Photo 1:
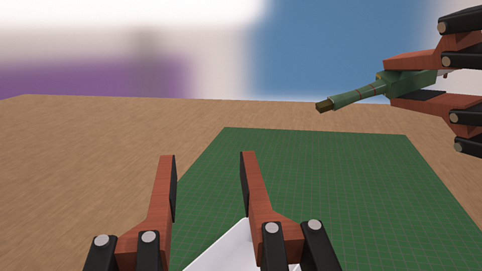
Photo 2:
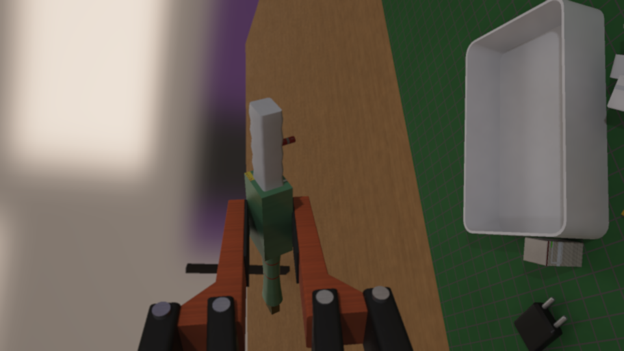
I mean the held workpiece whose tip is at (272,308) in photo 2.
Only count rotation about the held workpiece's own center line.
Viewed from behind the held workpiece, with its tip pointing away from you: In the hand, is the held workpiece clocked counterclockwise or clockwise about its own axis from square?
counterclockwise

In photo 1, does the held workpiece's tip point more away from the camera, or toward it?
toward

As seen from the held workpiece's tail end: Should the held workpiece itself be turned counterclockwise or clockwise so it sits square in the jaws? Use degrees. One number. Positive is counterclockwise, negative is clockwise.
-23
